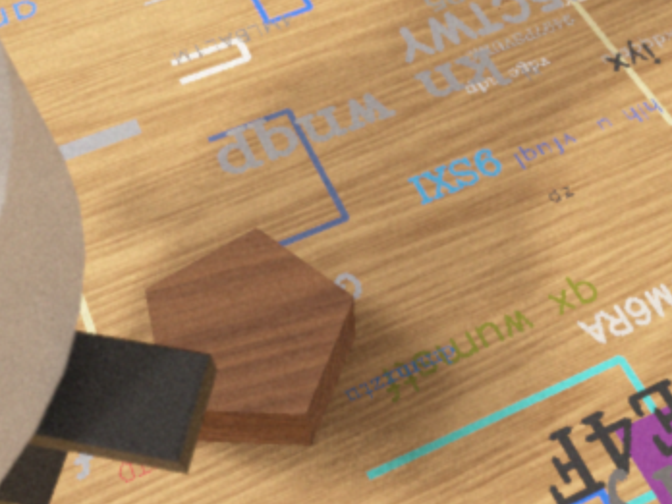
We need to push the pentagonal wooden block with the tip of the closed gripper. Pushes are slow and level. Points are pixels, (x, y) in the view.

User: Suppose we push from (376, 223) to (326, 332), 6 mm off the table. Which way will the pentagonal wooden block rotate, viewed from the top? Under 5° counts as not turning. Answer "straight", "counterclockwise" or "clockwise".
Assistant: clockwise
